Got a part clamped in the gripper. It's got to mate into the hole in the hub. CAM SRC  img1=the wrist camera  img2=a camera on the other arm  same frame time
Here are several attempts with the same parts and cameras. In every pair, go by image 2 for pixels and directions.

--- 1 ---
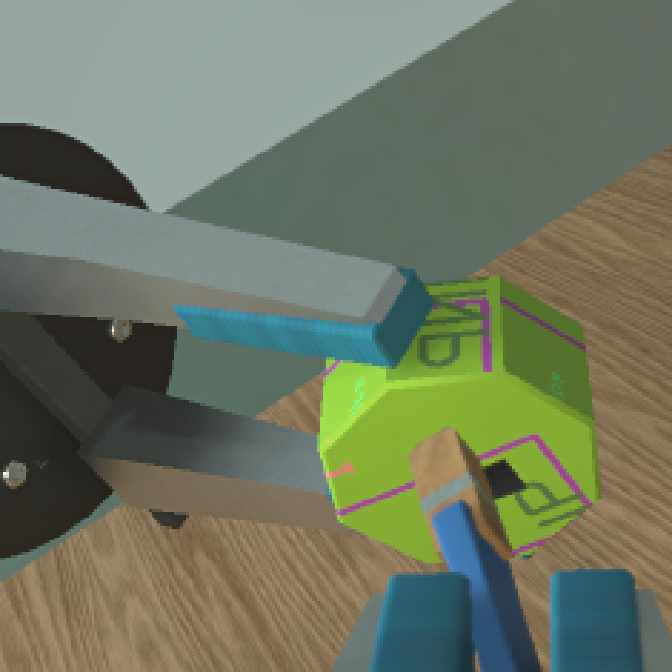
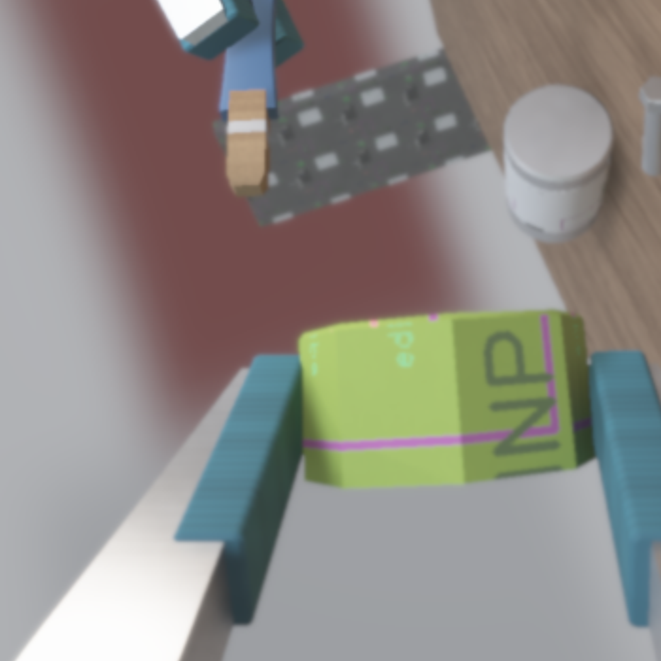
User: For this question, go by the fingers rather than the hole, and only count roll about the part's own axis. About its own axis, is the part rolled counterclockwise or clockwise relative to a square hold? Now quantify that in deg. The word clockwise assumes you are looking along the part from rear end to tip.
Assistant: 26° counterclockwise
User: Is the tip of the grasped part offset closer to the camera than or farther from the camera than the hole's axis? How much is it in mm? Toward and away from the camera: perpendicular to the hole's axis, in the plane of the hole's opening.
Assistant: 11.0 mm farther
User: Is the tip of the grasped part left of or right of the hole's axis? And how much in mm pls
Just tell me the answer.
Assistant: 31.5 mm left
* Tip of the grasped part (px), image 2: [248, 190]
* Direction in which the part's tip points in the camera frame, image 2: [0.08, 0.88, -0.47]

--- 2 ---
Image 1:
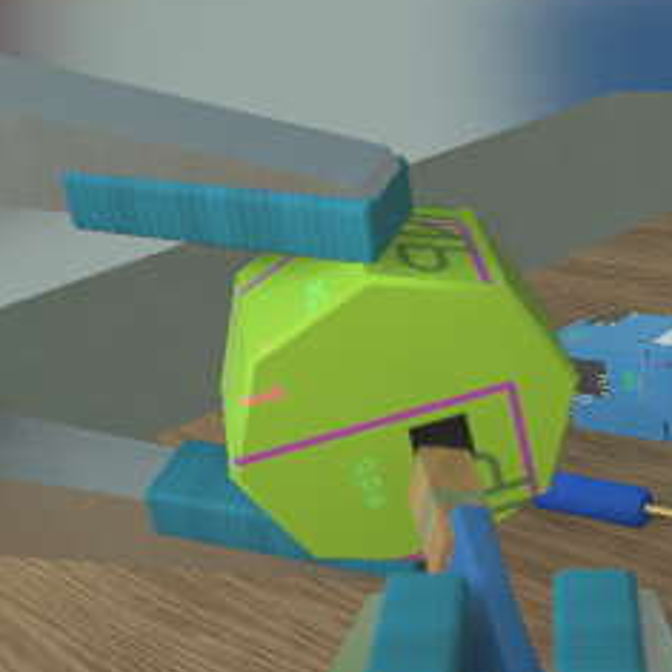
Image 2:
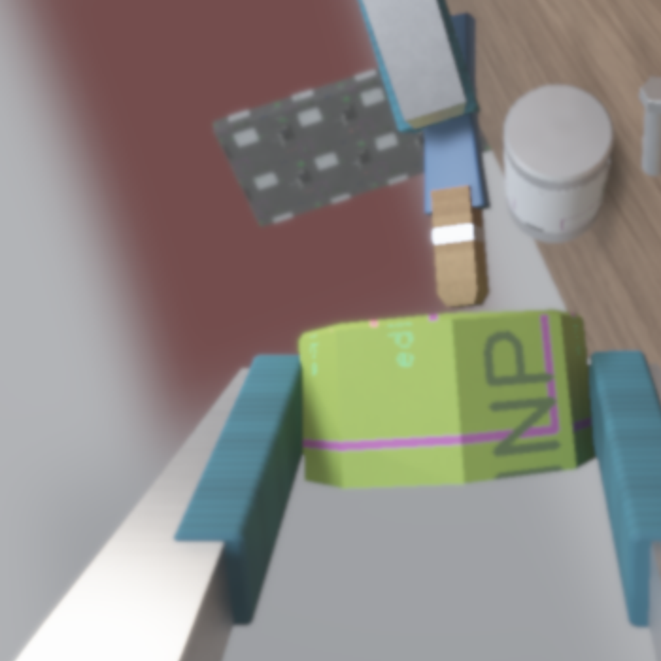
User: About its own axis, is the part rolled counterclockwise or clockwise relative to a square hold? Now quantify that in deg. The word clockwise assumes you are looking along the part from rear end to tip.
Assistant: 17° clockwise
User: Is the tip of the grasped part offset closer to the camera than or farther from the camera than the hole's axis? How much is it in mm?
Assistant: 1.3 mm closer
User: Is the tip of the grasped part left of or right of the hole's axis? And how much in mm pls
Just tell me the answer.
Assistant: 0.6 mm right
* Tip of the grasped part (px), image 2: [465, 306]
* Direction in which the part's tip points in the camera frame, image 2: [0.07, 0.96, -0.26]

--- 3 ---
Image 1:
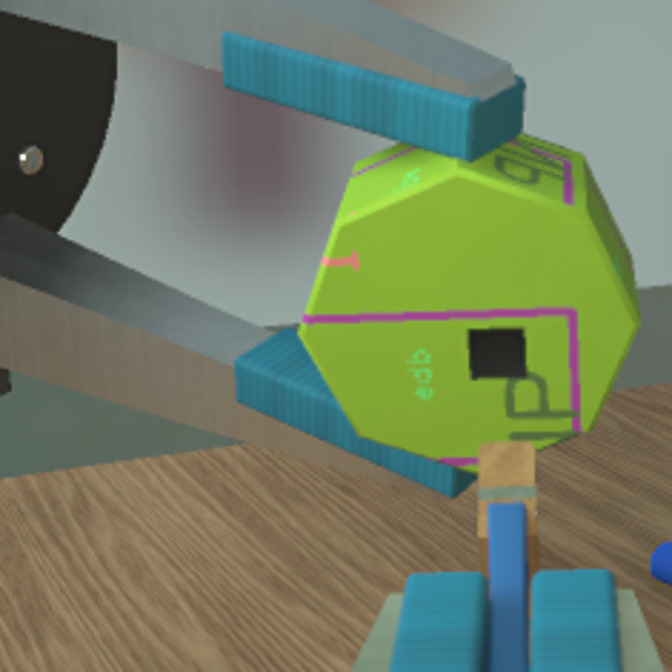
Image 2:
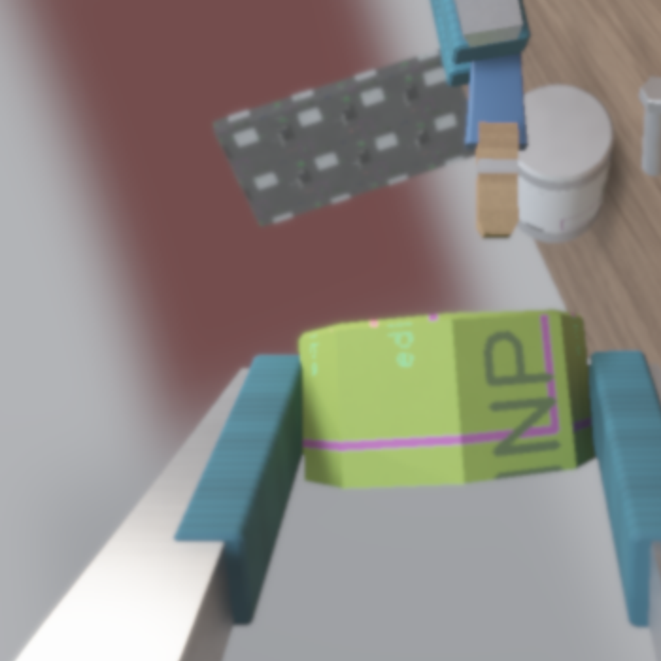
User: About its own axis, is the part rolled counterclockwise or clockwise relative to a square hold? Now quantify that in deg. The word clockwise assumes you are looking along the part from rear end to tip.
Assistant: 0°
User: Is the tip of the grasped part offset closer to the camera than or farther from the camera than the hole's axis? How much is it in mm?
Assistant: 1.9 mm farther
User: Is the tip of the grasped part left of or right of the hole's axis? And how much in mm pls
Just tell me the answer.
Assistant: 6.2 mm right
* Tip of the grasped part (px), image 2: [496, 236]
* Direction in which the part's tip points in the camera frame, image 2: [-0.01, 0.96, -0.28]

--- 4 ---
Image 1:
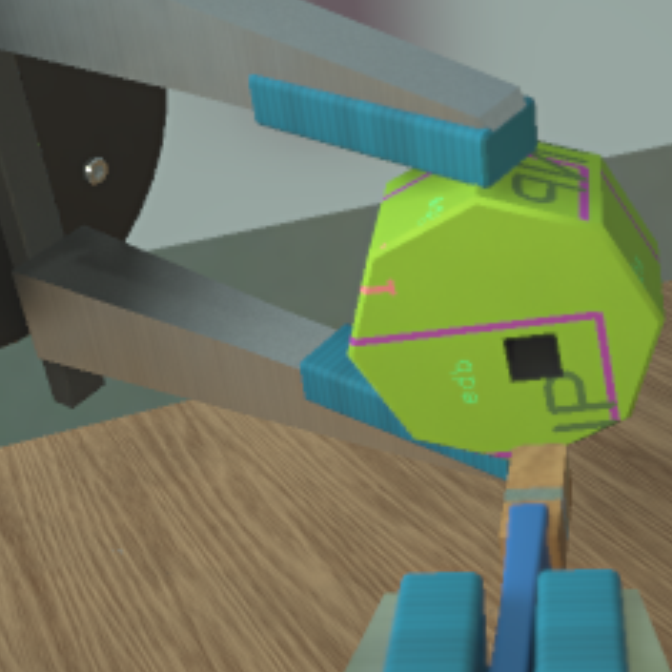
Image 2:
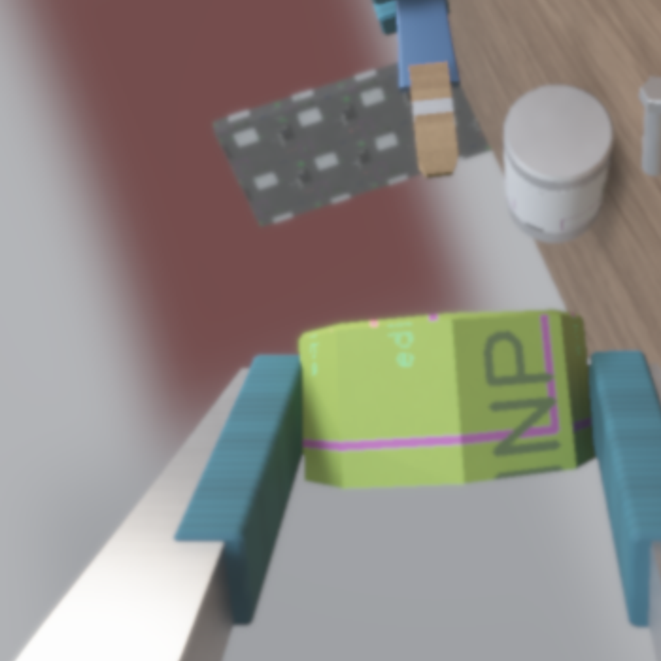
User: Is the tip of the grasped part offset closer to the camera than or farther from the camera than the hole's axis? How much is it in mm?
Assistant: 2.0 mm farther
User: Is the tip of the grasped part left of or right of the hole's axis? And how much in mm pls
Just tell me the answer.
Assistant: 1.7 mm left
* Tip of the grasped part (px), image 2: [439, 175]
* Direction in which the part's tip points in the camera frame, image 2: [0.11, 0.97, -0.20]
